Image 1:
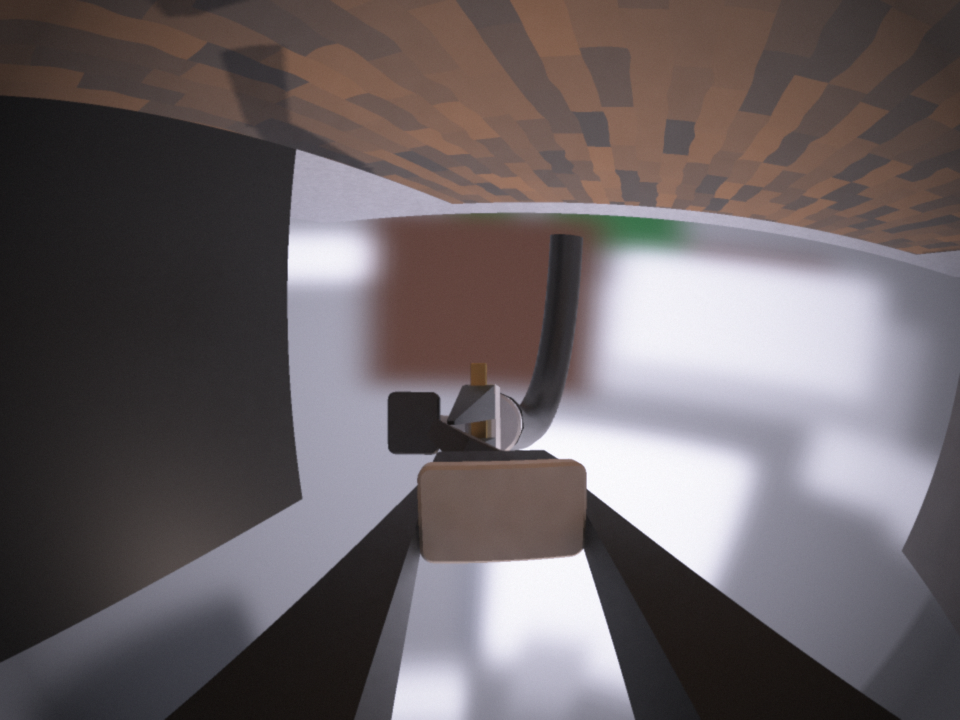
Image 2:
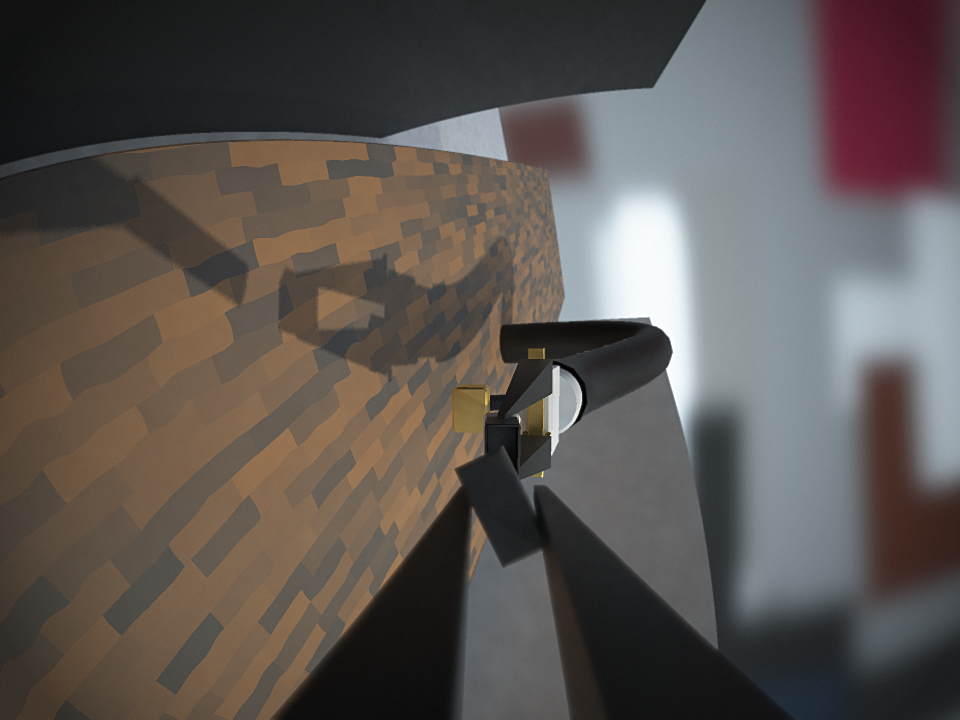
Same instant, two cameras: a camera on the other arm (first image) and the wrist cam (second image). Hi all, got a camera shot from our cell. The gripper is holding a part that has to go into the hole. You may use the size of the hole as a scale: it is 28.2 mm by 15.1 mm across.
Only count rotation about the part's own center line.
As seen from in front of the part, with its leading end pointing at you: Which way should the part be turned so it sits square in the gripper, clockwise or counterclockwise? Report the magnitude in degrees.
Counterclockwise, 26°
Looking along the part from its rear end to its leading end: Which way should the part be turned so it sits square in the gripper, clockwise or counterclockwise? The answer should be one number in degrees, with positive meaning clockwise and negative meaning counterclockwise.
26
